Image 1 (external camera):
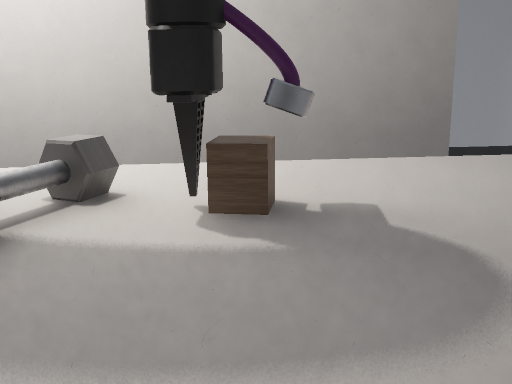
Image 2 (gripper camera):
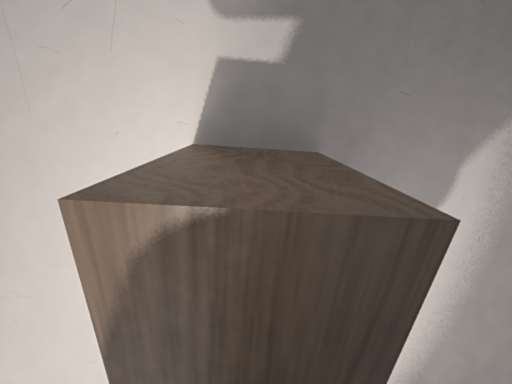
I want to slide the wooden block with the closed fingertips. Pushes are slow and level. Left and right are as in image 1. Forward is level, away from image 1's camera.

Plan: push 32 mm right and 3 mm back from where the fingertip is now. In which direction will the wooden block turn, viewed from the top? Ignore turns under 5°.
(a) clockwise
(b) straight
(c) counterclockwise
b
